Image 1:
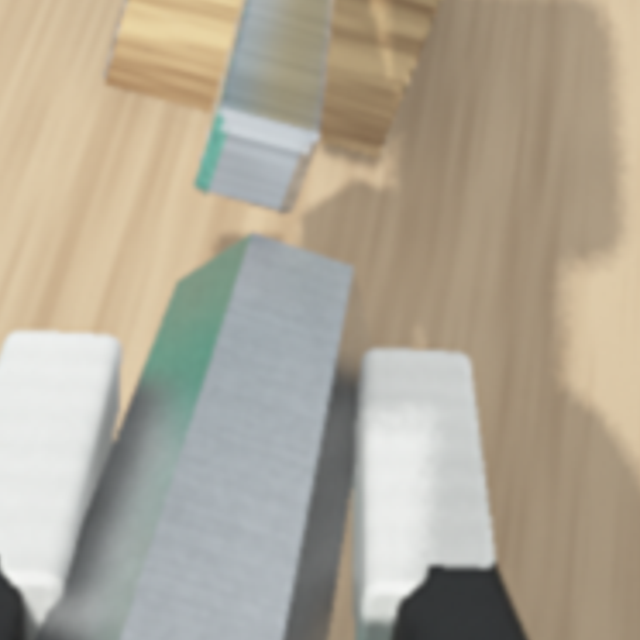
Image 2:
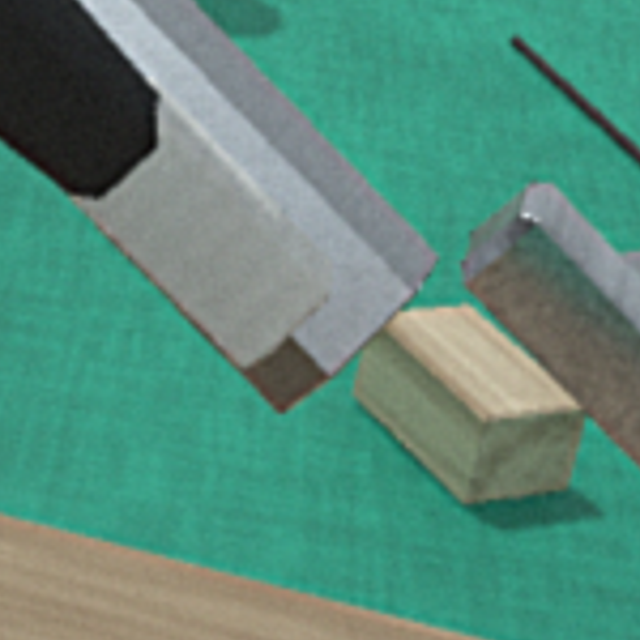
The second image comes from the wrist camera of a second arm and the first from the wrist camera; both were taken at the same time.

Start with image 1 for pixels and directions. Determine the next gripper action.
Swing the held item's rear end 6 degrees to the right, pivoting on its leading end. Shift the held item 4 mm to the left and 15 mm nearer to the camera. Then push it straight on.
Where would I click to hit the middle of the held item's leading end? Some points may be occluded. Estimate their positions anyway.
x=276, y=312
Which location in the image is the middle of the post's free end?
x=254, y=171
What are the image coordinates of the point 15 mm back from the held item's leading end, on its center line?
x=240, y=447
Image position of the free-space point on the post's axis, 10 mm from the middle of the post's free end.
x=240, y=248
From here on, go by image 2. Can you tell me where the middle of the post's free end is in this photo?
x=496, y=222
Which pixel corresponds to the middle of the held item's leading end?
x=362, y=337
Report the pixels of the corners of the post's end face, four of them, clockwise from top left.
x=469, y=232, x=534, y=179, x=525, y=210, x=458, y=265
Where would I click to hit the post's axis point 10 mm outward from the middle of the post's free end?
x=418, y=139
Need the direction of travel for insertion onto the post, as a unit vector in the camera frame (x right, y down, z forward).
[0.68, 0.71, 0.16]
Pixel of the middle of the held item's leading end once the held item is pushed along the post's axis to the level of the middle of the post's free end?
x=370, y=345
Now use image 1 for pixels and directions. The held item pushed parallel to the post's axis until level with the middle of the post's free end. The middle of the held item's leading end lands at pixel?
x=277, y=304
